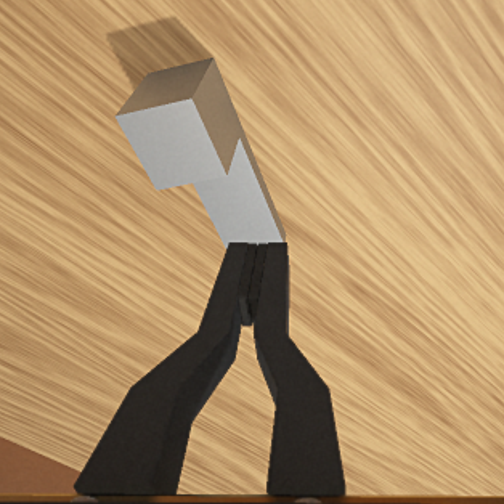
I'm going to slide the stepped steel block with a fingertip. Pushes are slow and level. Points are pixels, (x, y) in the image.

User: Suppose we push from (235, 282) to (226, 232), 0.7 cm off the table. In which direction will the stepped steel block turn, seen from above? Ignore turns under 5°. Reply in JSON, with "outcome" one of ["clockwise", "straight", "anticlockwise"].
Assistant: {"outcome": "straight"}
